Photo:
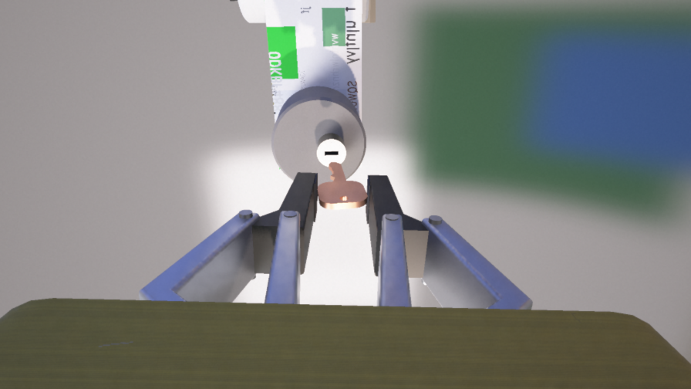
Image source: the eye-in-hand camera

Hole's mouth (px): (331, 153)
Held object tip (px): (332, 163)
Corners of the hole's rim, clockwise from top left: (324, 151), (338, 150), (338, 155), (324, 155)
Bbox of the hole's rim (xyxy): [324, 150, 338, 155]
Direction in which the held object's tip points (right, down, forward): [-0.16, -0.46, 0.87]
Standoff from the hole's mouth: 22.2 mm
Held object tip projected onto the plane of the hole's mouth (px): (331, 150)
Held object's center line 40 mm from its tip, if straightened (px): (336, 193)

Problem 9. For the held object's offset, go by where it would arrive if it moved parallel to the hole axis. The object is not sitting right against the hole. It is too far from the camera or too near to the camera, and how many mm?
Too near to the camera, by 1.6 mm.

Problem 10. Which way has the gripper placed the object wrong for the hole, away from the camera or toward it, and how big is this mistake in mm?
Toward the camera, 1.6 mm.

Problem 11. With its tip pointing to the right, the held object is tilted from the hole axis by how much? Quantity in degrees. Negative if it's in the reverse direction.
-4

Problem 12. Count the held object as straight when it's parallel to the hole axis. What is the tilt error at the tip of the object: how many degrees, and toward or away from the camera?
4° toward the camera

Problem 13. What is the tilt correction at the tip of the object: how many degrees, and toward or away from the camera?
4° away from the camera
